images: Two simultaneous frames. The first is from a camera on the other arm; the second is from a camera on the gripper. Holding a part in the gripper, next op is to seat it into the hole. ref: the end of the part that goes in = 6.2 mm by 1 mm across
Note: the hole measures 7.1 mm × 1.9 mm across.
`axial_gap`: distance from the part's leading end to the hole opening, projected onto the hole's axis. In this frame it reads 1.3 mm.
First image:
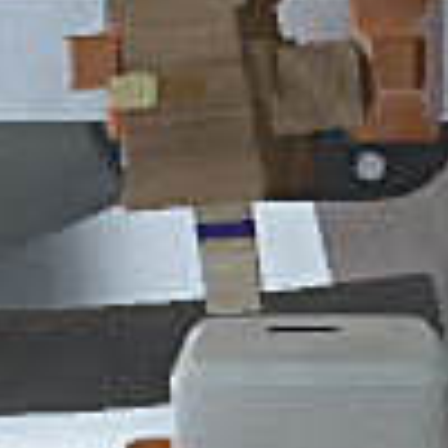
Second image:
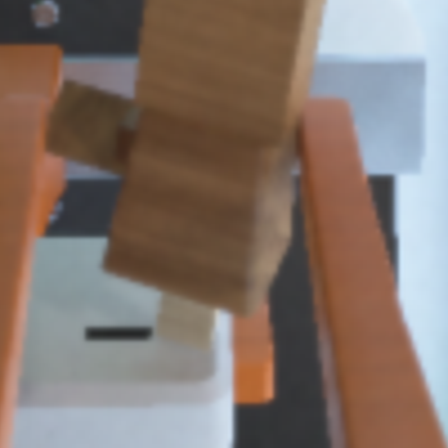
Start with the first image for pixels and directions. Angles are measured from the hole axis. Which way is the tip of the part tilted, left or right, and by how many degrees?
Right, 7 degrees

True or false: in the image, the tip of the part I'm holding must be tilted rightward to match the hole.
False
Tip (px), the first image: [236, 312]
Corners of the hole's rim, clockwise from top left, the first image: [269, 327], [337, 327], [338, 330], [268, 330]
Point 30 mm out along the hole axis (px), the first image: [302, 31]
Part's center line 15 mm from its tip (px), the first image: [217, 168]
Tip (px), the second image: [183, 341]

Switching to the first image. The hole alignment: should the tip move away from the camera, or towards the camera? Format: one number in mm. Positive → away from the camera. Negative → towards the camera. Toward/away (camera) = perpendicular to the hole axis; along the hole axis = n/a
-3.0

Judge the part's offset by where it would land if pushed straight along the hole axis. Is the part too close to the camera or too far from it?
Too far
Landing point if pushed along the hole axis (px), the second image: [183, 350]

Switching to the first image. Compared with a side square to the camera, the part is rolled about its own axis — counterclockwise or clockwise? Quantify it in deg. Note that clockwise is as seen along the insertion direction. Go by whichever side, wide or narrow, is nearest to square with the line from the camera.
Hard to tell from this view: probably between 49° clockwise and 14° clockwise. I'd look again from closer, or from another side.
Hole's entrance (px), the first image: [303, 328]

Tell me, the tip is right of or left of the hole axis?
Left

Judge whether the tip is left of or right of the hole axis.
Left
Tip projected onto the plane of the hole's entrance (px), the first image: [236, 324]
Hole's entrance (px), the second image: [118, 333]
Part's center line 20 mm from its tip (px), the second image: [207, 190]

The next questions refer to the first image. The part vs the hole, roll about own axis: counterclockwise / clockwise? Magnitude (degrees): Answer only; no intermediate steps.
20° clockwise

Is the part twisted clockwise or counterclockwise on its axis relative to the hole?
Clockwise
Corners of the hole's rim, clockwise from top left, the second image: [85, 328], [151, 327], [151, 339], [84, 339]

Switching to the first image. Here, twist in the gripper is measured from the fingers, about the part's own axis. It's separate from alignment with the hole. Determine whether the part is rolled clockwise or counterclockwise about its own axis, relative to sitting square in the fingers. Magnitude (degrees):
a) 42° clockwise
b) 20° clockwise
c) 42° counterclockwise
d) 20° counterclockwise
b
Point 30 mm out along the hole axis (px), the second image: [113, 99]
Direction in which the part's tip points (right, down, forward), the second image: [-0.13, 0.86, 0.49]

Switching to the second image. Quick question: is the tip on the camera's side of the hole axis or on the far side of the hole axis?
Camera's side

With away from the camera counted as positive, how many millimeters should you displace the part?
2.9 mm

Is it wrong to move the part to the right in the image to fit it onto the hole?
Yes

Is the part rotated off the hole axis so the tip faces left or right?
Left
